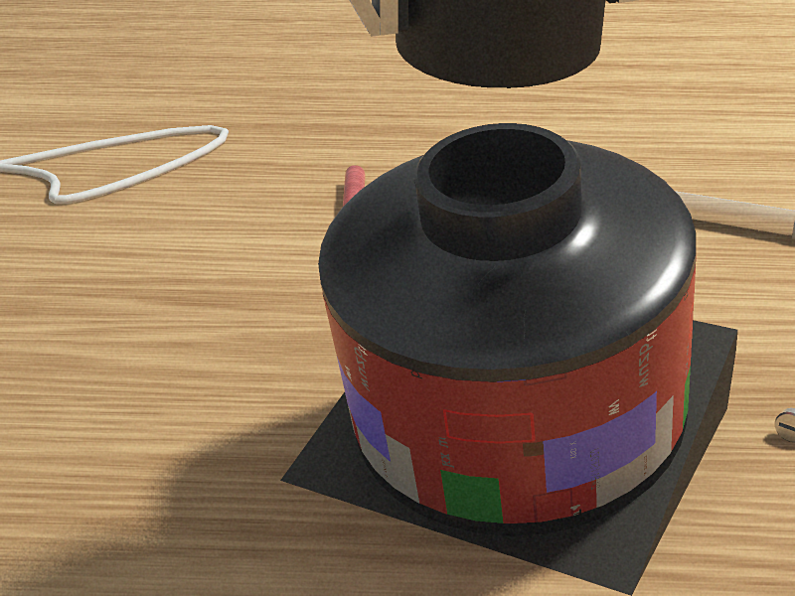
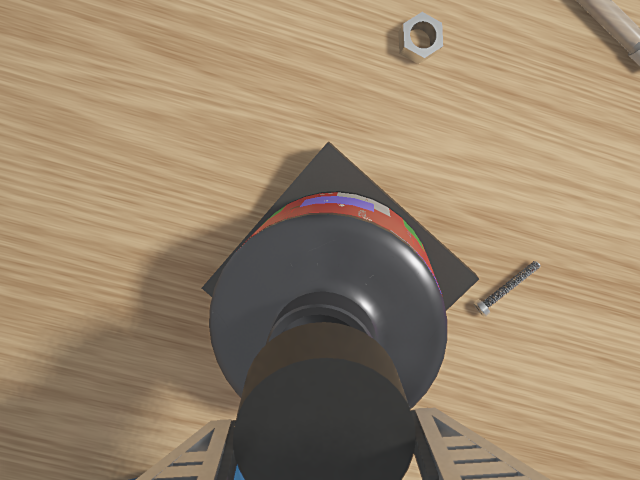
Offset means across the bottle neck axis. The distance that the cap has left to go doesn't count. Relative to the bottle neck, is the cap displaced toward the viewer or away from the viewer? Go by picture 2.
Toward the viewer
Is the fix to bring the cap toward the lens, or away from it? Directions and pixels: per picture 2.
Away from the lens, 3.2 mm.
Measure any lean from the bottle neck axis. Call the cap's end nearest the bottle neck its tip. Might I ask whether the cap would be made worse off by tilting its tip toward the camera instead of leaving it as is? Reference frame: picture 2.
No
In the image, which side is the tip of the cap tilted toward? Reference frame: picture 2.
Left
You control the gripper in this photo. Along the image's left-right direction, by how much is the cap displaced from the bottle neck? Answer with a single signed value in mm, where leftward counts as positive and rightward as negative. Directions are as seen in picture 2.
-2.4 mm
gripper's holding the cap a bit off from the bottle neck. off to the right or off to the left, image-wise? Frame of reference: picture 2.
to the right
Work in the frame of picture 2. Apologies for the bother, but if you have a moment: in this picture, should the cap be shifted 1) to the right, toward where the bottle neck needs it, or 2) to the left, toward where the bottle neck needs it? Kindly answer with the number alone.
2
